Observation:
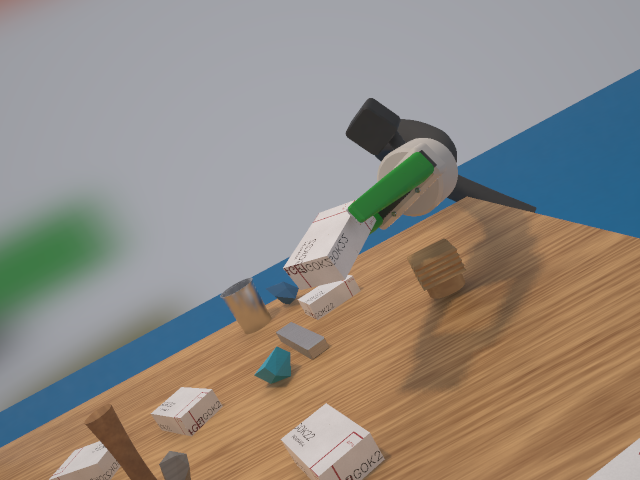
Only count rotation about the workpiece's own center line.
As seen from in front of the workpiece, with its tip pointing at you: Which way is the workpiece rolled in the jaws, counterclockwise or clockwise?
Clockwise
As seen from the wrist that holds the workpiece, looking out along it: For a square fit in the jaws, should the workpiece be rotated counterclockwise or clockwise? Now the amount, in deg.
Clockwise, 23 degrees
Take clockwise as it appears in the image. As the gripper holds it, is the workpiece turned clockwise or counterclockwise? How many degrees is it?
Clockwise, 23 degrees
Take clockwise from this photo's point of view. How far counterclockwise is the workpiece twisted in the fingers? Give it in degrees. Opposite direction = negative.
-23
